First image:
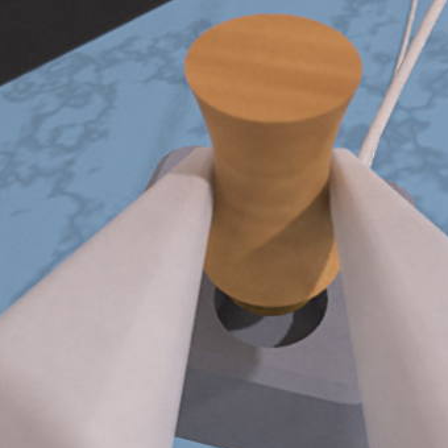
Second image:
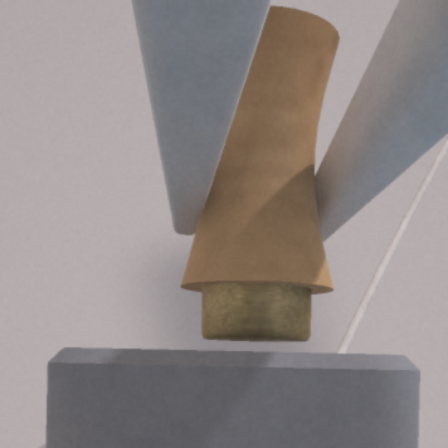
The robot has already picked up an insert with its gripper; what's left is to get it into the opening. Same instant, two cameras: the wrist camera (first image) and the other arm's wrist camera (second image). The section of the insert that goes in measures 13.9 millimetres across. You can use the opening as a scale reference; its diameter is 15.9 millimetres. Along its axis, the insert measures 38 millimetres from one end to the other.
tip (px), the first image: [270, 275]
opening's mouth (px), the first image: [270, 296]
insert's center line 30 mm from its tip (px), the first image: [272, 117]
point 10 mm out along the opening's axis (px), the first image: [271, 250]
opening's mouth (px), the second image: [260, 353]
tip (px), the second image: [255, 339]
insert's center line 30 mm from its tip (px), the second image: [261, 104]
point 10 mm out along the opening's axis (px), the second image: [262, 272]
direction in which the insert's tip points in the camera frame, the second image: [-0.02, 1.00, 0.00]
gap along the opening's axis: 1.7 mm
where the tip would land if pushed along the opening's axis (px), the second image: [255, 353]
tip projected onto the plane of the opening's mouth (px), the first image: [270, 282]
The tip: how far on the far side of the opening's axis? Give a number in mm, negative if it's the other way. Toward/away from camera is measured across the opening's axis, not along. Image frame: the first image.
+2.3
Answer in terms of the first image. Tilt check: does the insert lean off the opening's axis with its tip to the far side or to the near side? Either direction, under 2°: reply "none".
none
